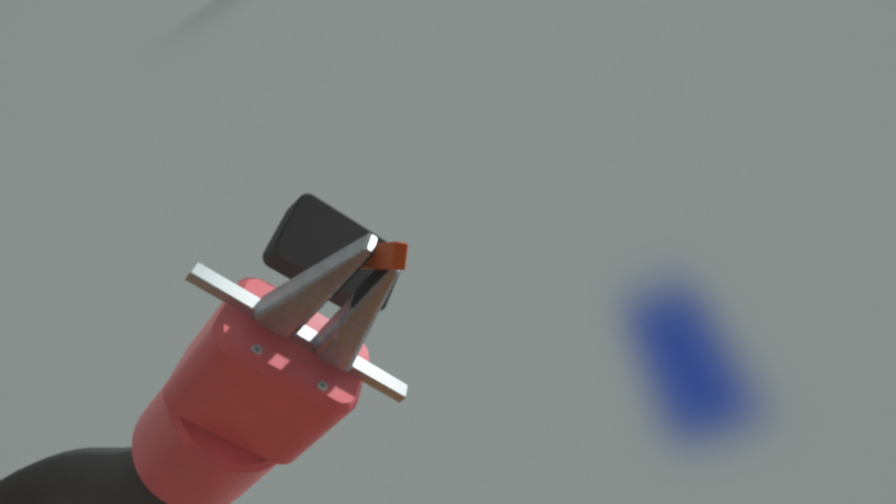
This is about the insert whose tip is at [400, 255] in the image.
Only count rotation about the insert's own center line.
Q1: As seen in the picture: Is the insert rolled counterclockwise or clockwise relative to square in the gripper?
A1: Counterclockwise
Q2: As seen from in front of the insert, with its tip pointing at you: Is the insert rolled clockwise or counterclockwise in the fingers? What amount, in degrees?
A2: 25° counterclockwise
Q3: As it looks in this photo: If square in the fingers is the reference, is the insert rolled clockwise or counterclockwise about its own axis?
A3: Counterclockwise
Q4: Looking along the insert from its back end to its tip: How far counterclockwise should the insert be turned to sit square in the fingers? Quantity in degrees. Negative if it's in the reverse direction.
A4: 25
